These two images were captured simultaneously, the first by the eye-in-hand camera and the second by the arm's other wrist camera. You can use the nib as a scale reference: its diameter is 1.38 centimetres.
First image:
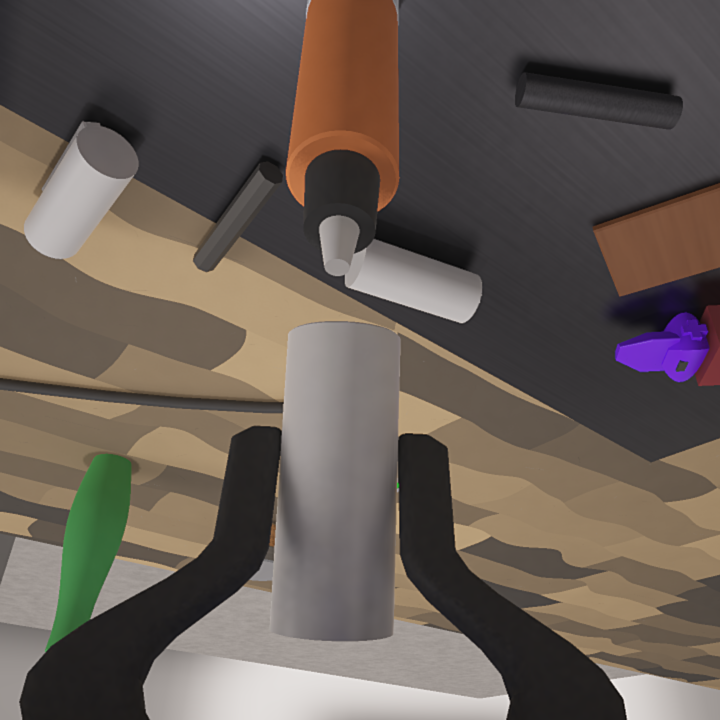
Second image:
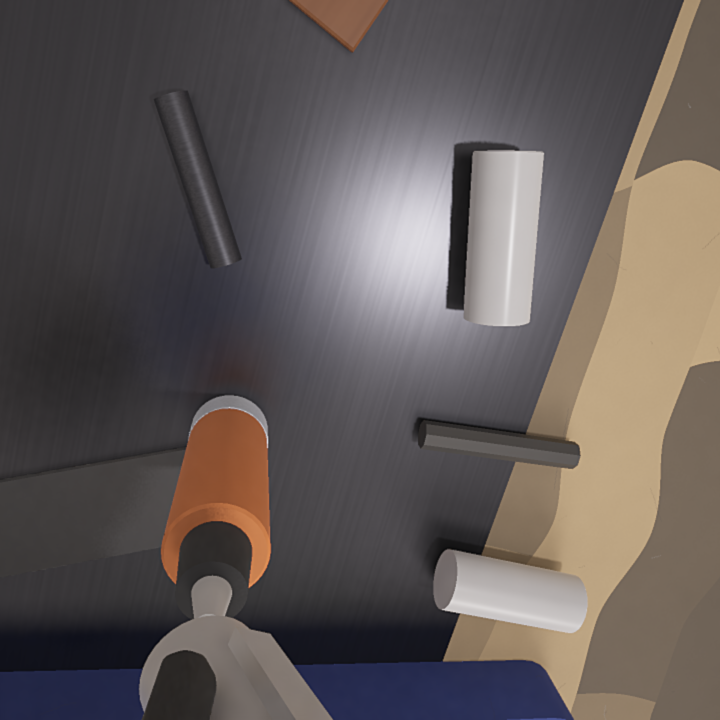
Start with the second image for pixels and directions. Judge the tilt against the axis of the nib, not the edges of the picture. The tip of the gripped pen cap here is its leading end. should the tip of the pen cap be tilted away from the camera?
no
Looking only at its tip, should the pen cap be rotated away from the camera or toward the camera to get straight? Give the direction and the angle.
Toward the camera, 11.0°
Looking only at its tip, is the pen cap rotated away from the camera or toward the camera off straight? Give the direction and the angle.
Away from the camera, 11.0°
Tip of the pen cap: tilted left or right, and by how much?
Left by 17.9°
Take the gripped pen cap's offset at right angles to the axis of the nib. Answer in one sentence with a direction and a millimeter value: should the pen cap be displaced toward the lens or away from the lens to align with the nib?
It should be displaced 2 mm away from the lens.
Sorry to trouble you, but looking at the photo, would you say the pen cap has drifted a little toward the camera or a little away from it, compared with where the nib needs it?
toward
